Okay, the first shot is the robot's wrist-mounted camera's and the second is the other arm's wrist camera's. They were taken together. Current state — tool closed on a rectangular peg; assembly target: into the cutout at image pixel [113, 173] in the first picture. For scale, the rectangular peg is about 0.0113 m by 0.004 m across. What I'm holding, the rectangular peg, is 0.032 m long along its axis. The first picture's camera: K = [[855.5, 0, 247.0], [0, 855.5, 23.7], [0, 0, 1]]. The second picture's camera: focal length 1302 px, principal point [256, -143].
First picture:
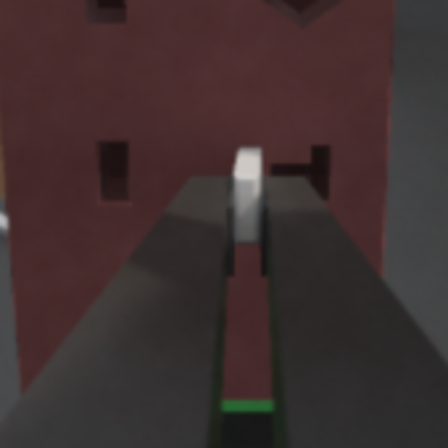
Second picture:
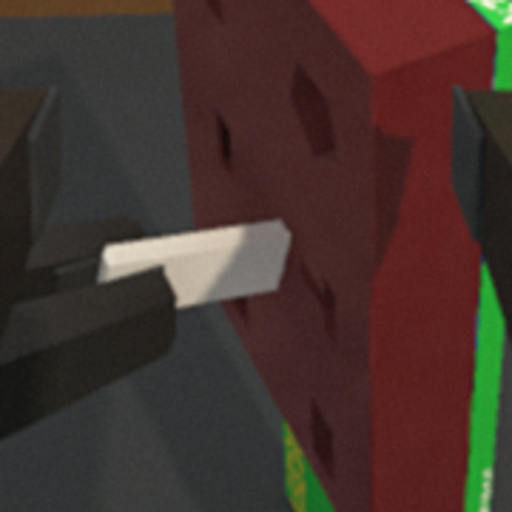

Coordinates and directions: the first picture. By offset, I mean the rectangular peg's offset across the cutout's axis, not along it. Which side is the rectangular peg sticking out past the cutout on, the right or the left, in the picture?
right
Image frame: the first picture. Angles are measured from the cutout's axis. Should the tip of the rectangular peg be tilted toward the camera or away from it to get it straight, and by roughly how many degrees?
Toward the camera, 15°
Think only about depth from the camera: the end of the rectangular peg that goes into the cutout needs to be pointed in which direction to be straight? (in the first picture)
Toward the camera
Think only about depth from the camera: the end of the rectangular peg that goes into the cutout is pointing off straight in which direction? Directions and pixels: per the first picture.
Away from the camera
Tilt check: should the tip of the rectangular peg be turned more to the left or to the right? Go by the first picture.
left
